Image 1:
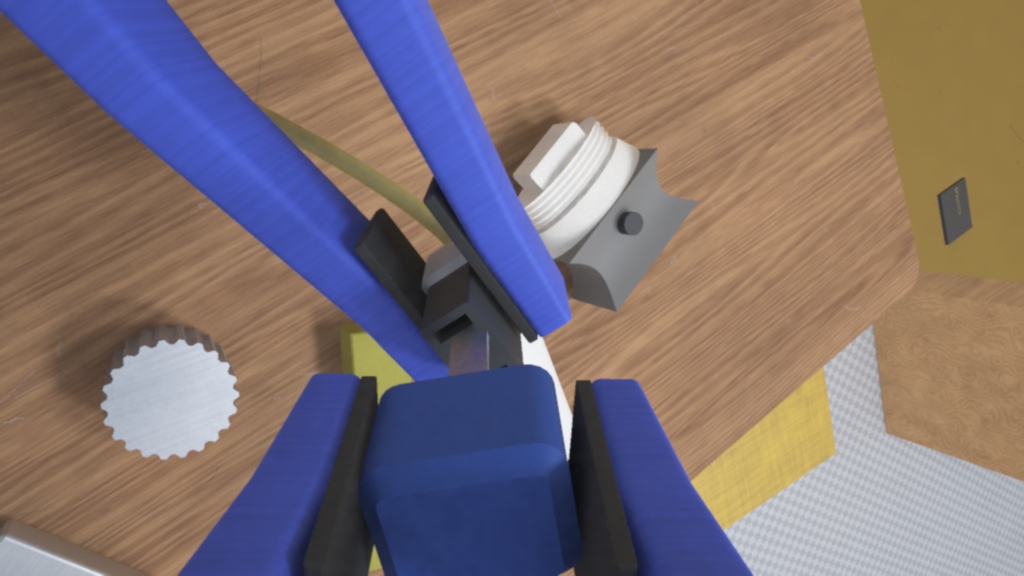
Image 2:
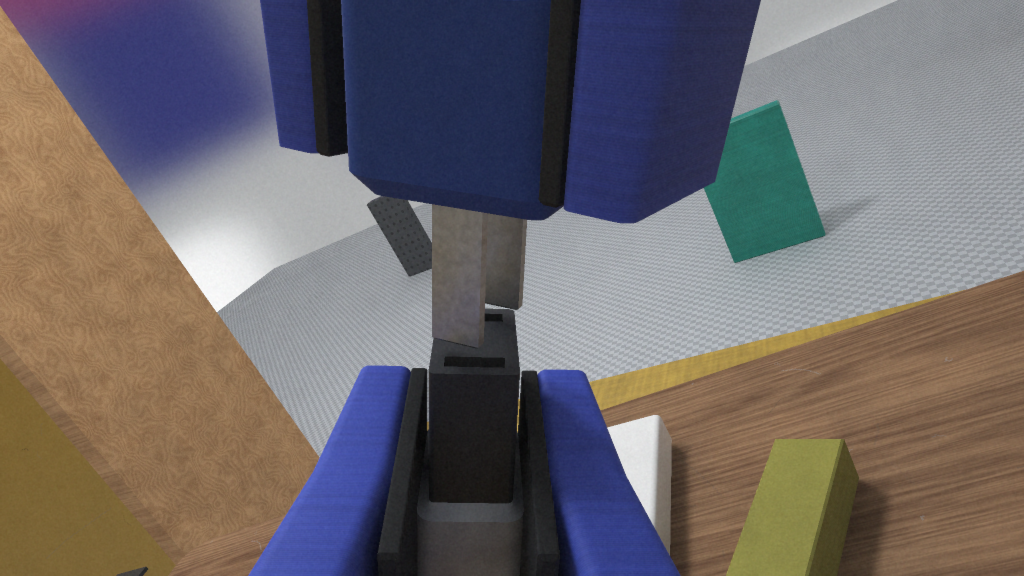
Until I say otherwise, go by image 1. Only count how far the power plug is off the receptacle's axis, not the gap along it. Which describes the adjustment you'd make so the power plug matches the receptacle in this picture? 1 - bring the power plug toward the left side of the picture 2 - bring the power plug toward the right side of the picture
1
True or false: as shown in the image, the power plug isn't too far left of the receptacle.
True
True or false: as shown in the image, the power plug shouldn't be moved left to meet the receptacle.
False
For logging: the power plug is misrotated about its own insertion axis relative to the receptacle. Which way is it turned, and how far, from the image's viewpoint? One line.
clockwise 25 degrees
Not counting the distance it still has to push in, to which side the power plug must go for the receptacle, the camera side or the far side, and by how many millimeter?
To the camera side, 1.7 mm.
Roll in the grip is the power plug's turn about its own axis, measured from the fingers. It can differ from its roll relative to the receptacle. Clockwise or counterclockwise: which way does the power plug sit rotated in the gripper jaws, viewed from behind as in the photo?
Counterclockwise
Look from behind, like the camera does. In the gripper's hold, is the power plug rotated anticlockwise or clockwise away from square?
It's rotated anticlockwise by 12 degrees.
